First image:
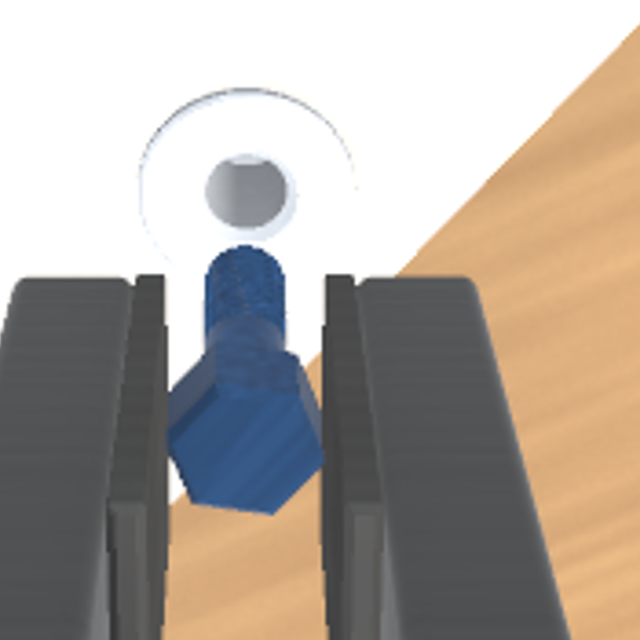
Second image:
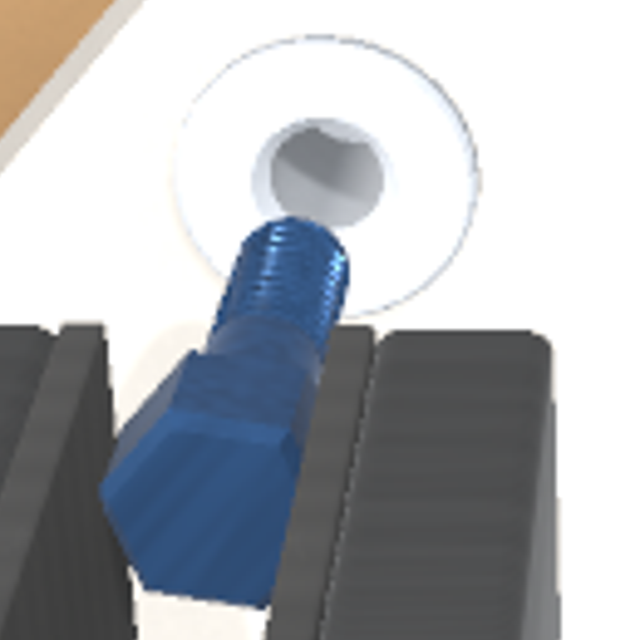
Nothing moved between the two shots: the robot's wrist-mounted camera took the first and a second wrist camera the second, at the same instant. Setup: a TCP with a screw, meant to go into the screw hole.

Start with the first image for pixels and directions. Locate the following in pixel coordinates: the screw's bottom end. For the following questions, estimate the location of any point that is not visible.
(244, 279)
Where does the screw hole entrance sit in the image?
(246, 196)
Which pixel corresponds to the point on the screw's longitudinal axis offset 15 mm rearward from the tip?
(244, 383)
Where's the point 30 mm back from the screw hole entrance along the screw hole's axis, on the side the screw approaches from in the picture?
(246, 394)
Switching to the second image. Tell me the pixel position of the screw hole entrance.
(324, 185)
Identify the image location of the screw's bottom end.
(294, 266)
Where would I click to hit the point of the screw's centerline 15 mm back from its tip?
(247, 413)
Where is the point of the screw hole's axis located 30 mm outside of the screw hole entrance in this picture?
(234, 468)
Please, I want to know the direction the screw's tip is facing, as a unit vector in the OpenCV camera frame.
[0.02, -0.31, 0.95]
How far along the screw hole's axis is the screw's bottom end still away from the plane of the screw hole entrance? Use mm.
11.8 mm
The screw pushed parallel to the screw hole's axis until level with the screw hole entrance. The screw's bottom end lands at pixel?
(325, 168)
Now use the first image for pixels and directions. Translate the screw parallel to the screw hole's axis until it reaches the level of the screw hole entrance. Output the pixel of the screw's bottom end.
(244, 208)
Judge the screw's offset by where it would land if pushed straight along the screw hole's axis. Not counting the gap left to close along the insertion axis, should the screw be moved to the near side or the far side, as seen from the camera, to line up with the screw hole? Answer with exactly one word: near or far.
near
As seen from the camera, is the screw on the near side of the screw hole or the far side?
far
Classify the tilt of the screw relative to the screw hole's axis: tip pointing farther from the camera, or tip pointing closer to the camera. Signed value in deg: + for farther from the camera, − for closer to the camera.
0.0
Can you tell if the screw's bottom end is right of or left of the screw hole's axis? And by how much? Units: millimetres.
0.1 mm left
